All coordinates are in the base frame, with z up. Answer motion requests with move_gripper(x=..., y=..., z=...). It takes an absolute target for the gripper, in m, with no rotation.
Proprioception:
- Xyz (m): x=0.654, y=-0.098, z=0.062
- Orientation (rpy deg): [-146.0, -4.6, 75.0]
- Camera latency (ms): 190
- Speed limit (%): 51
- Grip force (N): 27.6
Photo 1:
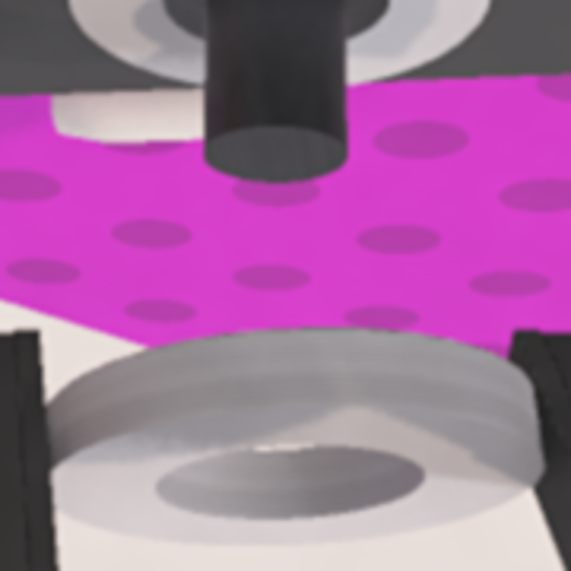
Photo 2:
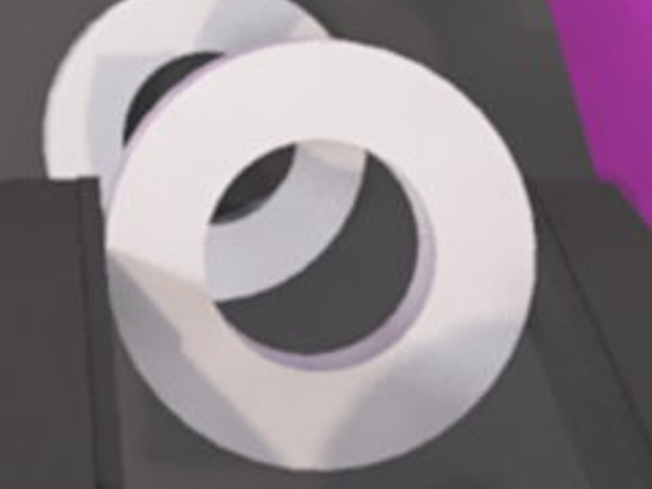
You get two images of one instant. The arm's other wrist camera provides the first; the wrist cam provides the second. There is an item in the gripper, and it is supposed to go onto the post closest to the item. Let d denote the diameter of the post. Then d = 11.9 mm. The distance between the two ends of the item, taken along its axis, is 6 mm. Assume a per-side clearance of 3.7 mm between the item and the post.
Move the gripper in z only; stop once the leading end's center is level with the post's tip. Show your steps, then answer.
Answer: Now at x=0.654, y=-0.098, z=0.062
Move by x=0.000, y=0.000, z=-0.023
x: 0.654 + 0.000 = 0.654
y: -0.098 + 0.000 = -0.098
z: 0.062 - 0.023 = 0.039
Answer: move_gripper(x=0.654, y=-0.098, z=0.039)
